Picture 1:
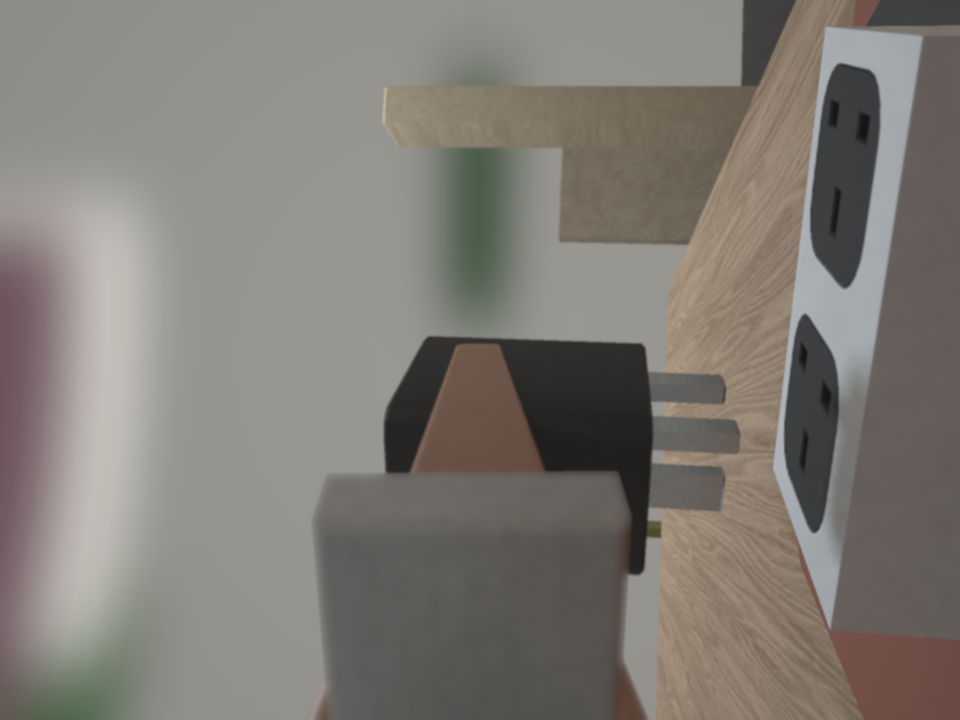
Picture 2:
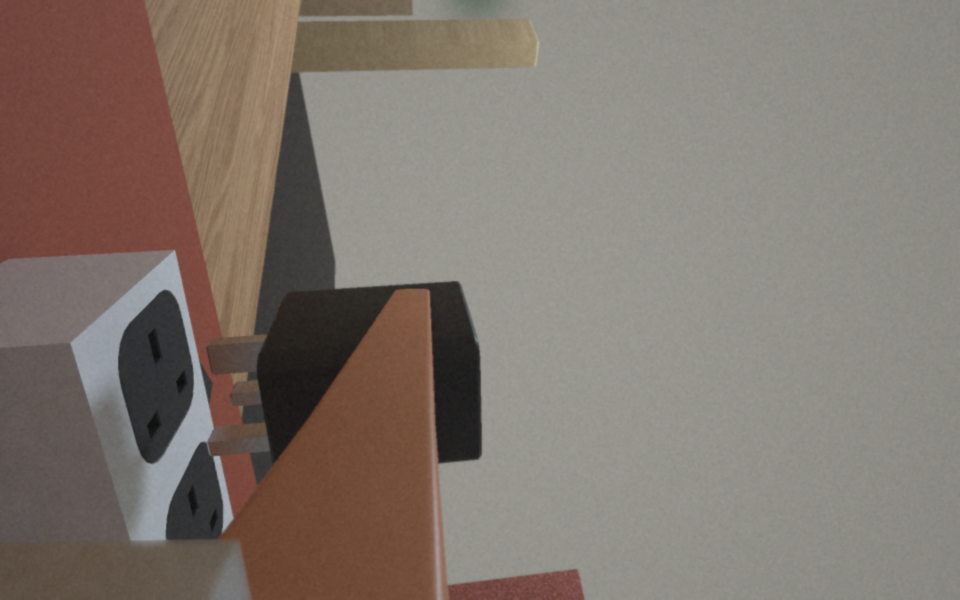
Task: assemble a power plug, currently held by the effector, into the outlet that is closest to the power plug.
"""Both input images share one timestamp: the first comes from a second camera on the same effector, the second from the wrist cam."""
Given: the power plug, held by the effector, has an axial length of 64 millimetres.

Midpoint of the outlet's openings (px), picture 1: (807, 419)
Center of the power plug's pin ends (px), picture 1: (726, 455)
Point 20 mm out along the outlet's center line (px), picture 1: (709, 414)
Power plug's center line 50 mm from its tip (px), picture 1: (475, 443)
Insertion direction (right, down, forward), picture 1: [0.99, 0.04, -0.13]
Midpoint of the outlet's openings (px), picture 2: (161, 372)
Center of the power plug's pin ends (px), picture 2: (215, 383)
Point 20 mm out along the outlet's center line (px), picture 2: (239, 366)
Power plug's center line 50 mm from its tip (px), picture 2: (417, 367)
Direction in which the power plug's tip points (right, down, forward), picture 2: [-0.99, 0.07, -0.12]
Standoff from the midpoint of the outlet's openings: 17.8 mm
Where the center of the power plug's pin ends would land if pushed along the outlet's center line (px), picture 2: (140, 389)
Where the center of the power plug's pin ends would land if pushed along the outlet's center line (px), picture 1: (820, 460)
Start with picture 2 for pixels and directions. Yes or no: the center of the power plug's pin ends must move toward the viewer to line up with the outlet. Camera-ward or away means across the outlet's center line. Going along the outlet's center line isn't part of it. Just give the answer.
No
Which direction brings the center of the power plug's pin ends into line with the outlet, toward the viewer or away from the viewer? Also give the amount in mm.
Away, 13.2 mm
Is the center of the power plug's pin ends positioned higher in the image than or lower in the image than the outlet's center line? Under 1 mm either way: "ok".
Lower
